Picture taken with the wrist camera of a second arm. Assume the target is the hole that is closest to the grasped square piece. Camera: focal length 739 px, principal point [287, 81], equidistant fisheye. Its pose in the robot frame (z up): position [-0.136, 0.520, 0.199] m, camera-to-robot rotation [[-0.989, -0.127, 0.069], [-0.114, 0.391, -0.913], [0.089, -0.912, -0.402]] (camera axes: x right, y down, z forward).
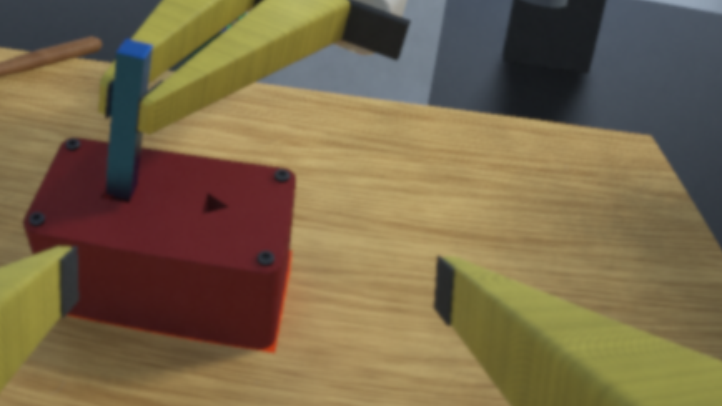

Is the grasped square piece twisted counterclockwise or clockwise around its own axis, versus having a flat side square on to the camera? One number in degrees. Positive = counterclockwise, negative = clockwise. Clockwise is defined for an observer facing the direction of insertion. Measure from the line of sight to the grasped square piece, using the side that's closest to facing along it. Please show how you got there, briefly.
Across its tip, its midline runs from [110, 187] to [132, 193]
Square to the camera, that would run from [110, 189] to [132, 191]
So it's rolled about 15° clockwise
Final answer: -15
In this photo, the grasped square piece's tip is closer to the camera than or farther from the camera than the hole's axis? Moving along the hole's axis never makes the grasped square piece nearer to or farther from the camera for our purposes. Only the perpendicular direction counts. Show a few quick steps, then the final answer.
Tip at [121, 190], hole at [119, 189]
Gap along the axis ≈ 3.2 mm
Pushed straight in, it lands at [122, 196]
Its miss has a component of 7.0 px closer to the camera
Scale that way ≈ 2.02 px/mm
Offset = 7.0 / 2.02 = 3.5 mm
Final answer: Closer
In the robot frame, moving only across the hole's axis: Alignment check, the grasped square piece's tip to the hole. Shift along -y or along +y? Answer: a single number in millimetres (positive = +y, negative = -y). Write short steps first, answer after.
Move right ≈ -0.8 mm, along [-0.92, -0.38, 0.11]
Move farther from the camera ≈ 3.5 mm, along [0.40, -0.88, 0.24]
y: -0.8 × -0.38 + 3.5 × -0.88 = -2.8 mm
Final answer: -2.8
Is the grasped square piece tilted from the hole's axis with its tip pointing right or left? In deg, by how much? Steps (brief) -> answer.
Tip at [121, 190]
50 mm back along its center line: [132, 71]
If it were straight, that would be at [106, 82]
The difference has a component of 27.4 px right
At about 3.13 px/mm, that's 27.4 / 3.13 = 8.8 mm
Its rear end leans asin(8.8 / 50) = 10° that way, so its tip points left
Final answer: 10 degrees left
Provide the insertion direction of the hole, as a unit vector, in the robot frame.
[0.00, -0.27, -0.96]
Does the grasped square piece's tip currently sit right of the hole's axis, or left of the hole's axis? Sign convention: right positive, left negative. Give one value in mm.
+0.8
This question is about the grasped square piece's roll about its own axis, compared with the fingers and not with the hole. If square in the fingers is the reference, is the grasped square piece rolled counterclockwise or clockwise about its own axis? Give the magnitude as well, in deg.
15 degrees counterclockwise
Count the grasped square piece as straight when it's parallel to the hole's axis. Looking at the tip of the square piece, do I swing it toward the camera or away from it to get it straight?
Away
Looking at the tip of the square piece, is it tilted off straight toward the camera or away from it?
Toward
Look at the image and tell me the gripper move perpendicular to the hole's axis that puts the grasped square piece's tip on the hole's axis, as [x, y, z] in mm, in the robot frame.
[2.1, -2.8, 0.8]
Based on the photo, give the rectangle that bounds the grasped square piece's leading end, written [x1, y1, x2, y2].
[107, 180, 135, 200]
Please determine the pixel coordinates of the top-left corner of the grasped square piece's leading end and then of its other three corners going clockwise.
[114, 180], [135, 186], [129, 200], [107, 194]
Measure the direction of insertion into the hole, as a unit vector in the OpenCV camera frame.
[-0.06, 0.77, 0.63]
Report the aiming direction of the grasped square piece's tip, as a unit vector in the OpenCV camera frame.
[-0.20, 0.84, 0.50]
